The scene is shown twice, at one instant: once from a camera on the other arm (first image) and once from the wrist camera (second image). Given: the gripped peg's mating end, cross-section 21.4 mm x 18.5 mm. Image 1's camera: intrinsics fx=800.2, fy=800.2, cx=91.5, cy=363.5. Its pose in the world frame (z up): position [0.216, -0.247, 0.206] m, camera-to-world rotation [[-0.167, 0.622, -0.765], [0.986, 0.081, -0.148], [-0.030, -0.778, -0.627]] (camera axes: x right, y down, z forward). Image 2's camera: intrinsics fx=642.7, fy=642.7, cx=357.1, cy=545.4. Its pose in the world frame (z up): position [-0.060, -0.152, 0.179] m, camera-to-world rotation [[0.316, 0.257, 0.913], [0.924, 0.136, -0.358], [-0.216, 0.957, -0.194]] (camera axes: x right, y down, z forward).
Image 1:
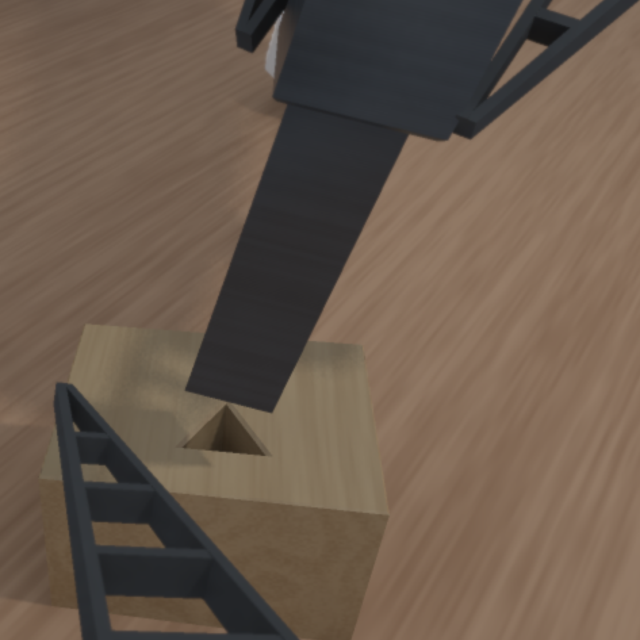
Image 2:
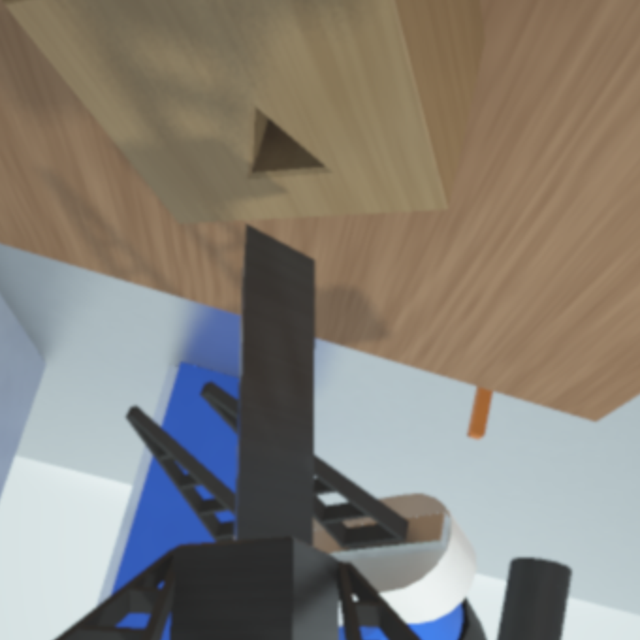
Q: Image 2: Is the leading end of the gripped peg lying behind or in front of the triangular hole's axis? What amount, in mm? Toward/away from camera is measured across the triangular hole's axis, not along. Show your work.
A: Image 2: tip at (267, 253), triangular hole at (277, 153)
Image 1: tip at (230, 383), triangular hole at (224, 432)
Let g be the gap along the axis, d the offset away from image 2's camera, and s the offset to the right in image 2
s ≈ 4.5 mm
In image 2 it looks 21.9 mm out along the axis: 0.77 g + 0.64 d - 0.01 s = 21.9
In image 1 it looks 11.9 mm out along the axis: 0.73 g - 0.56 d - 0.4 s = 11.9
Solving: g = 23.4 mm, d = 6.1 mm
Answer: behind, 6.1 mm

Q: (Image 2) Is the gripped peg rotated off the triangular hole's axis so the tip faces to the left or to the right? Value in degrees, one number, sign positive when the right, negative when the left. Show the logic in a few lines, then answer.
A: Tip at (267, 253)
50 mm back along its center line: (263, 438)
If it were straight, that would be at (217, 432)
The difference has a component of 45.6 px to the right
At about 4.21 px/mm, that's 45.6 / 4.21 = 10.8 mm
Its rear end leans asin(10.8 / 50) = 12° that way, so its tip points to the left
Answer: -12

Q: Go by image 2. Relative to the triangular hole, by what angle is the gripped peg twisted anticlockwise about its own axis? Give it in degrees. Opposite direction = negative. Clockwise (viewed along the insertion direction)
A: -2

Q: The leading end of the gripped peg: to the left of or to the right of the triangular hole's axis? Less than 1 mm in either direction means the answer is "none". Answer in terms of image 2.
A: right
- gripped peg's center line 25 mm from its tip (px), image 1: (261, 308)
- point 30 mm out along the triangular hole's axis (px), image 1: (233, 343)
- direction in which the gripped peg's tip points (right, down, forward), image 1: [-0.16, 0.69, 0.71]
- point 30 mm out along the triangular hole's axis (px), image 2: (248, 255)
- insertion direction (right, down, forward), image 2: [0.22, -0.96, 0.19]
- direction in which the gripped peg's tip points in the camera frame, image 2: [-0.01, -0.98, 0.18]
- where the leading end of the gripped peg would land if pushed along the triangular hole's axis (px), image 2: (289, 176)
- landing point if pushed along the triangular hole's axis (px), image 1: (223, 452)
